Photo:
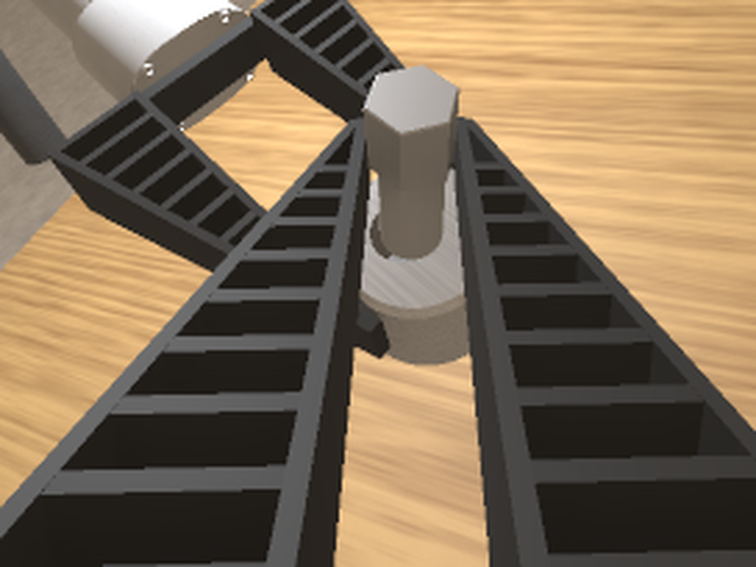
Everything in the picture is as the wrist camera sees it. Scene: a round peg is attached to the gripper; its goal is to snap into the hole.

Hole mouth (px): (403, 230)
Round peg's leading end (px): (411, 231)
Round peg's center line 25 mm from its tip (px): (411, 175)
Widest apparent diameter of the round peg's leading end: 62 px
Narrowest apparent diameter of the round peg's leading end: 54 px
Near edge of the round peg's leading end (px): (418, 258)
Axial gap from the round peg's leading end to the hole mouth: 4.0 mm
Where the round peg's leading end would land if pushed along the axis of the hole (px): (413, 238)
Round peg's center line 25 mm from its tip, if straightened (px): (399, 180)
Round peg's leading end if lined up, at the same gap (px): (401, 222)
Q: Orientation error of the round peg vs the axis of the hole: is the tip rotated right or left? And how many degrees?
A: 8° left
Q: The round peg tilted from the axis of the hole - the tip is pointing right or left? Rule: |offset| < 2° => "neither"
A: Left
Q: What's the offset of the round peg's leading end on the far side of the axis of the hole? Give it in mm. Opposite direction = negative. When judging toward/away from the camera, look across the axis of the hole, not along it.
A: -3.6
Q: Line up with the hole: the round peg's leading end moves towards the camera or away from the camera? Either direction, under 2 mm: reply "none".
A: Away
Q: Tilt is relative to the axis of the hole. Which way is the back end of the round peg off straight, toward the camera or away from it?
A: Away from the camera, by 2°.
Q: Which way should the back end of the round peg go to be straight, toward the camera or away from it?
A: Toward the camera, by 2°.
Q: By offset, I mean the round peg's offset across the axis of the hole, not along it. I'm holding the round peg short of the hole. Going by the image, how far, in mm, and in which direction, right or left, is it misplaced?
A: 2.2 mm, right
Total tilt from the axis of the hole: 8°
